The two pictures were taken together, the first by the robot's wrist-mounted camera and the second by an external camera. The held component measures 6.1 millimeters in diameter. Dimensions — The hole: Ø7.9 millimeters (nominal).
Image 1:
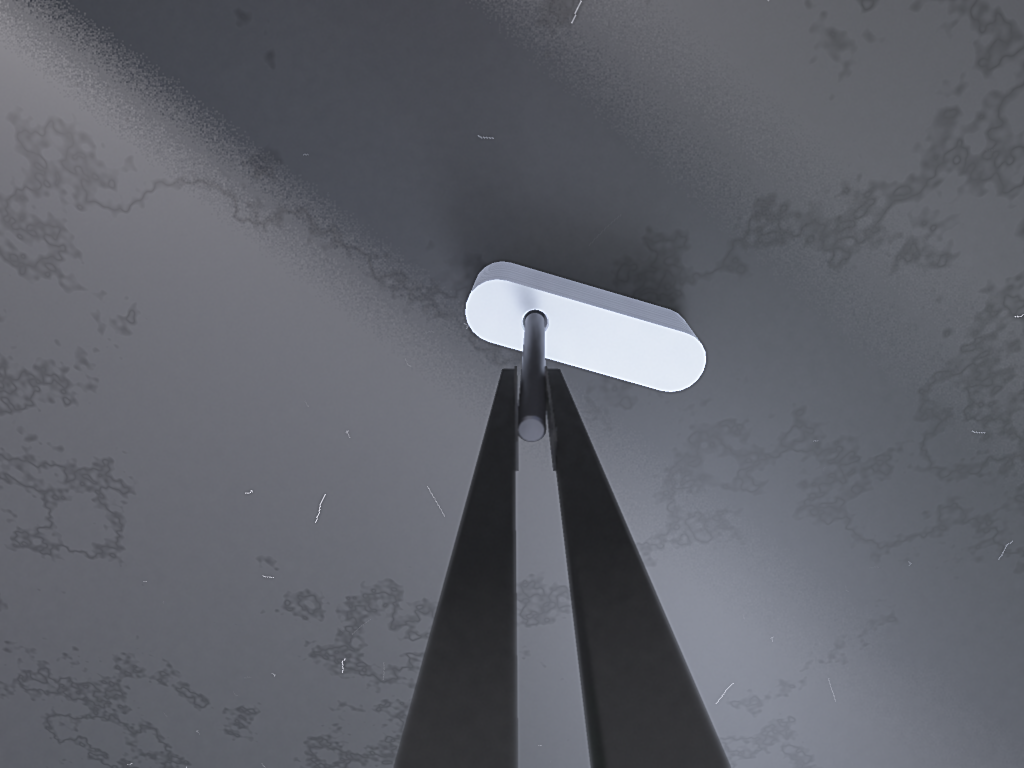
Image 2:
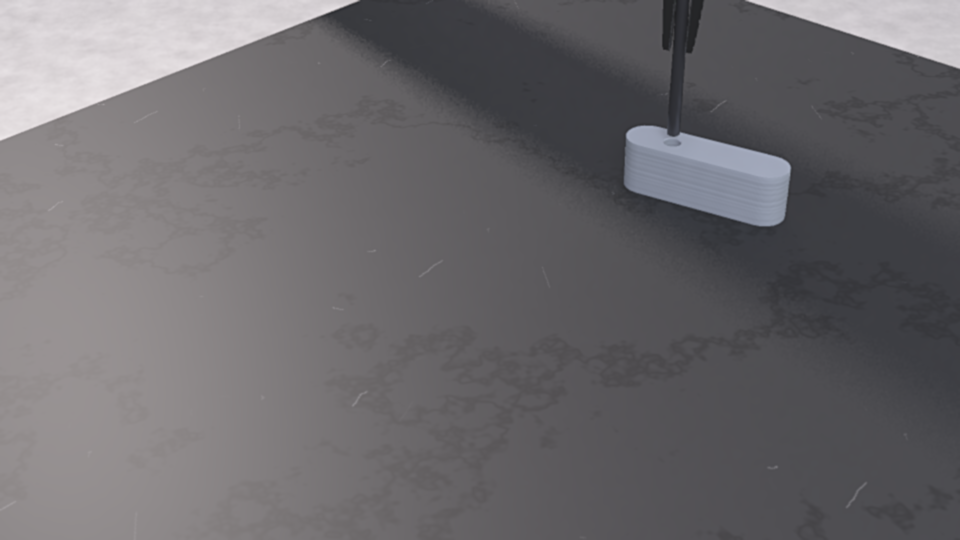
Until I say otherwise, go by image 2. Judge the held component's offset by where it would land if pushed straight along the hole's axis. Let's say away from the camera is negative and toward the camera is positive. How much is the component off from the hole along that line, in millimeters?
-1.2 mm
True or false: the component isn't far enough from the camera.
False
